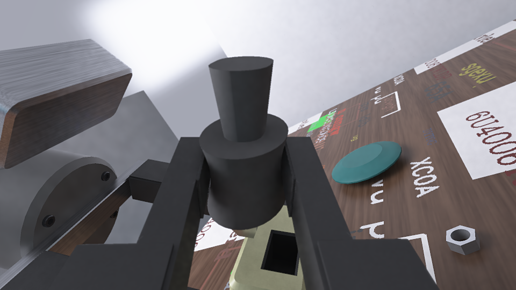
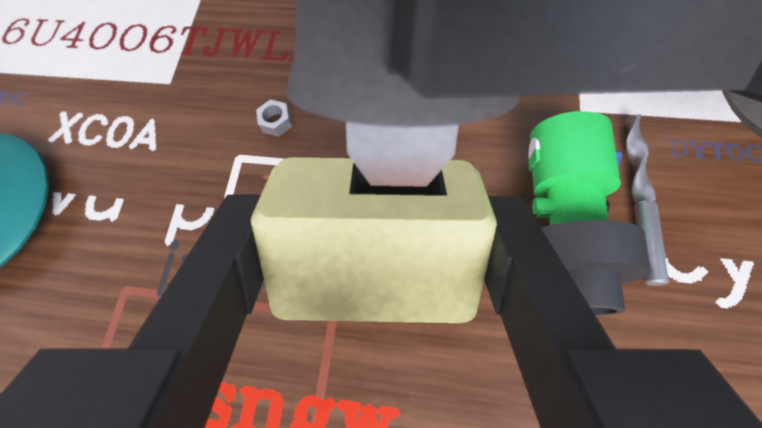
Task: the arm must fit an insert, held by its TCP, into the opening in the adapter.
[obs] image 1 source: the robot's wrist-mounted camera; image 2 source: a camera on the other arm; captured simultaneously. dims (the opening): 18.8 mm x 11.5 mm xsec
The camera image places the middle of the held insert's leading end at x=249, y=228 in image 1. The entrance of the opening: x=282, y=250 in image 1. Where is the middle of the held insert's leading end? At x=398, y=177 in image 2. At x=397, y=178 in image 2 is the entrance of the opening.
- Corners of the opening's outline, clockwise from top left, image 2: x=356, y=164, x=437, y=166, x=442, y=193, x=353, y=191
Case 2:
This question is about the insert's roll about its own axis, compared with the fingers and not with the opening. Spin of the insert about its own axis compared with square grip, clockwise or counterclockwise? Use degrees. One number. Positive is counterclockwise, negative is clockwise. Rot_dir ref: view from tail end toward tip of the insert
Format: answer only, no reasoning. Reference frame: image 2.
-16
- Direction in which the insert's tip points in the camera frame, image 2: [-0.01, 0.80, 0.60]
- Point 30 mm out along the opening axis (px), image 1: x=285, y=188
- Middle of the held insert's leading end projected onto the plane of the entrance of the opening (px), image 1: x=250, y=243
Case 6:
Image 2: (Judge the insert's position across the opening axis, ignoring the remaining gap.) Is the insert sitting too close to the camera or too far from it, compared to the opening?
Too close
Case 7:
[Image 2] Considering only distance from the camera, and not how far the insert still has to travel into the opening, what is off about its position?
It is too close to the camera
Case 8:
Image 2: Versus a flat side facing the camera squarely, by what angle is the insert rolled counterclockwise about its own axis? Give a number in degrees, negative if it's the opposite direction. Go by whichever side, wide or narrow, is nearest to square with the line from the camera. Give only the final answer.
3
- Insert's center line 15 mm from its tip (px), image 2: x=401, y=98
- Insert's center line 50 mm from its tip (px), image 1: x=244, y=106
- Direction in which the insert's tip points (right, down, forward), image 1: [0.02, 0.89, 0.45]
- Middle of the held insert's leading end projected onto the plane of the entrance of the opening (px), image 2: x=396, y=214
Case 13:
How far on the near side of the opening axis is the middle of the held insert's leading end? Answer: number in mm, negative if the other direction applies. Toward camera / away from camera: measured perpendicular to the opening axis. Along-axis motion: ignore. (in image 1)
-3
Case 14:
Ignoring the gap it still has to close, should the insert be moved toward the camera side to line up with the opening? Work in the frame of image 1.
Yes
